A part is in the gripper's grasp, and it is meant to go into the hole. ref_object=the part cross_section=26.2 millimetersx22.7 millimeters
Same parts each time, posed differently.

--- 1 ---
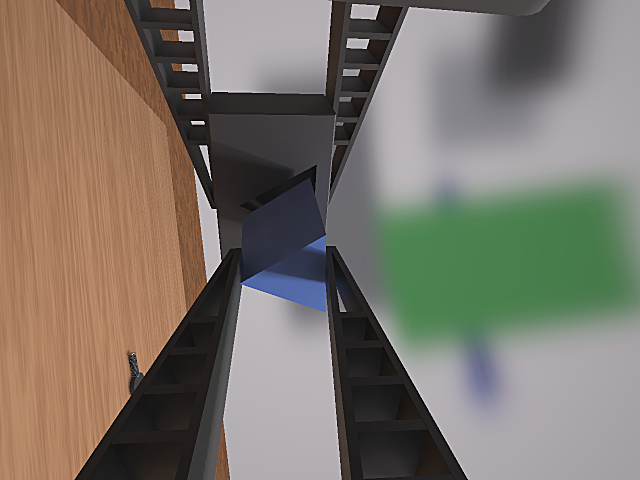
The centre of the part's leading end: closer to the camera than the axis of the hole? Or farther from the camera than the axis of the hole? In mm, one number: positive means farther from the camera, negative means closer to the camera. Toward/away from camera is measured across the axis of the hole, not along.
2

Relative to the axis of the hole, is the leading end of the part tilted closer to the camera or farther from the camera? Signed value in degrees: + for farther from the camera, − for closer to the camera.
2

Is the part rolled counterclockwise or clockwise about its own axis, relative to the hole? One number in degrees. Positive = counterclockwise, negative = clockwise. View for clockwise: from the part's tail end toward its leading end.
3
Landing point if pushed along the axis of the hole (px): (287, 210)
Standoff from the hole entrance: 3 mm

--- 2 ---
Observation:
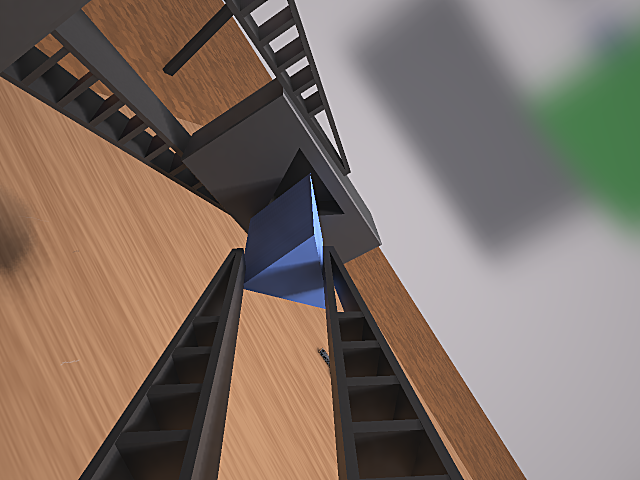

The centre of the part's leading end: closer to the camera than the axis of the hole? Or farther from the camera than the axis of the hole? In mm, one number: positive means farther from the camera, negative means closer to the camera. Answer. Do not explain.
5

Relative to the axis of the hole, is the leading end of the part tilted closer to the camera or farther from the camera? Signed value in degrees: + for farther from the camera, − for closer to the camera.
1

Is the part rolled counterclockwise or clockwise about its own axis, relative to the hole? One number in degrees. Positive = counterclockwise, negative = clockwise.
-22
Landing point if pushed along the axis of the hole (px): (294, 209)
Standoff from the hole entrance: 1 mm

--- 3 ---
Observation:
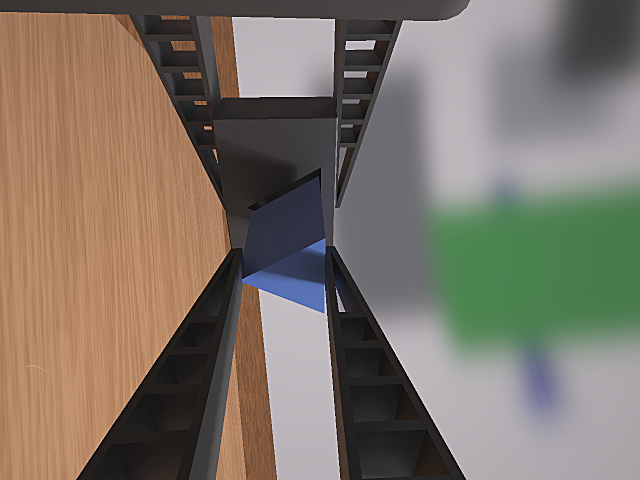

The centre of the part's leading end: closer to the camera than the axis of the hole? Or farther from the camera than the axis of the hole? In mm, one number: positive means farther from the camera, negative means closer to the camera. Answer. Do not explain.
0

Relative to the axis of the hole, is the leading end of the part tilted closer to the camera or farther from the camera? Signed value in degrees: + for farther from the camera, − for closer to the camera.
0

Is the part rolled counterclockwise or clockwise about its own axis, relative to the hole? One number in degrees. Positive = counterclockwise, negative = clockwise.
0
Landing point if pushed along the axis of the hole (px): (296, 206)
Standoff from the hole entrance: 3 mm

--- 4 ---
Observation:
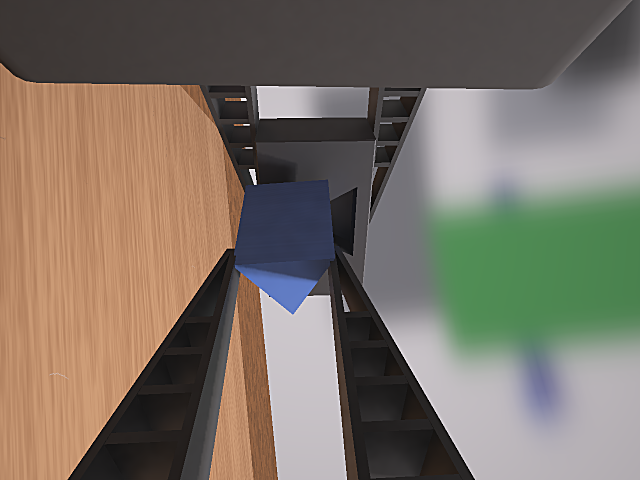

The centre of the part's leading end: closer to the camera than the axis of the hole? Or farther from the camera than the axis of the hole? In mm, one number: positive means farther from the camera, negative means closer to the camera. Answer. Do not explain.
-12

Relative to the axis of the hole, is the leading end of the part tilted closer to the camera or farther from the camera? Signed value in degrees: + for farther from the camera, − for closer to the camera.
-9

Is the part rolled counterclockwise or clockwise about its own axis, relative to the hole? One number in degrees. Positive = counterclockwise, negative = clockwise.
-26
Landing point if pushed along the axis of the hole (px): (289, 196)
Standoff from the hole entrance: 3 mm

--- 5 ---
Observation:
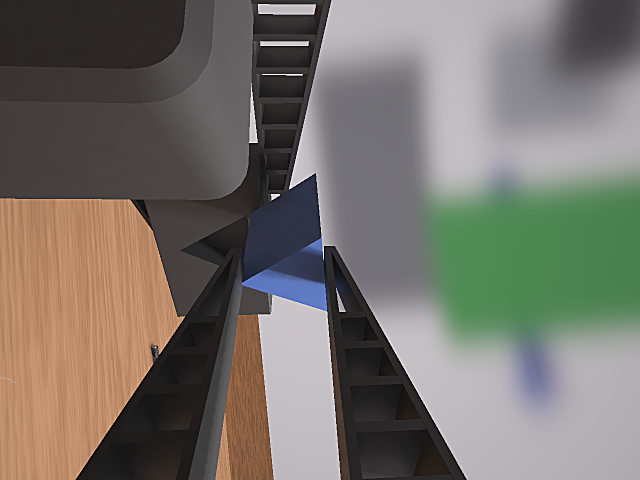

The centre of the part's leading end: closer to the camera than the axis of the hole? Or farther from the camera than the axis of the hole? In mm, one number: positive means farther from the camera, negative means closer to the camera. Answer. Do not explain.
-21

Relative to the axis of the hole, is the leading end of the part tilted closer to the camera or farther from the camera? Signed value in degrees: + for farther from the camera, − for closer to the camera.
0

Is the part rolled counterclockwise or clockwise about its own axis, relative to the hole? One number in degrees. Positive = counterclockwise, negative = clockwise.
4
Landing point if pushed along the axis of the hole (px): (296, 209)
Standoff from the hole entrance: 0 mm

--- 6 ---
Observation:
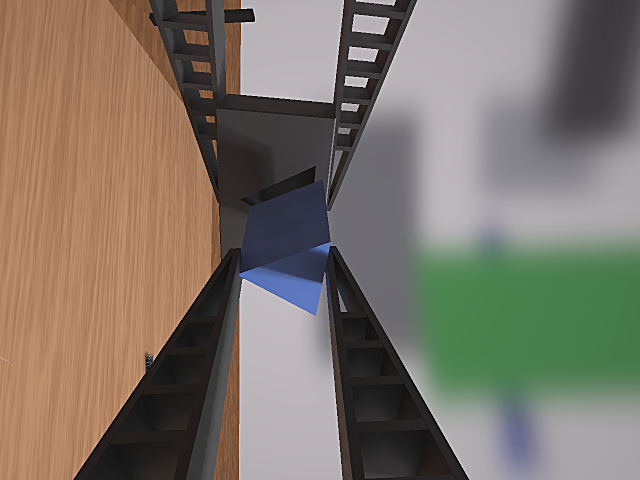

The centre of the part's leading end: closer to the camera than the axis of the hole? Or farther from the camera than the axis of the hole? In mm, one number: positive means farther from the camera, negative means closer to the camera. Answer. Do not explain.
0

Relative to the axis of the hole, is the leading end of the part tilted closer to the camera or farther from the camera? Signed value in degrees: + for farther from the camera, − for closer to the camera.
-4

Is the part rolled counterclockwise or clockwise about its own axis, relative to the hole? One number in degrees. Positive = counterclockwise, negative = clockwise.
-3
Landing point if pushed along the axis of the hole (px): (295, 202)
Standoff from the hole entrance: 7 mm

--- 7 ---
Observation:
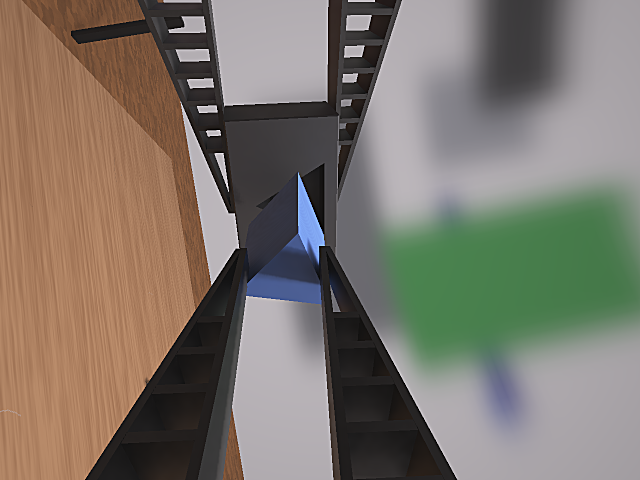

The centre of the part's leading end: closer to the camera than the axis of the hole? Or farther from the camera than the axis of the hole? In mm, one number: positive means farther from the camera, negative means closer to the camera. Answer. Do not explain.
-4

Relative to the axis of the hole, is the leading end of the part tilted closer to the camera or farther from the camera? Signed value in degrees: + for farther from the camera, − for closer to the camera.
-2

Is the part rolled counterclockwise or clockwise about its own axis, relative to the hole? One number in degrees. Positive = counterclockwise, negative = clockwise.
19
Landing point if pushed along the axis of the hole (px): (286, 197)
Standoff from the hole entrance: 11 mm
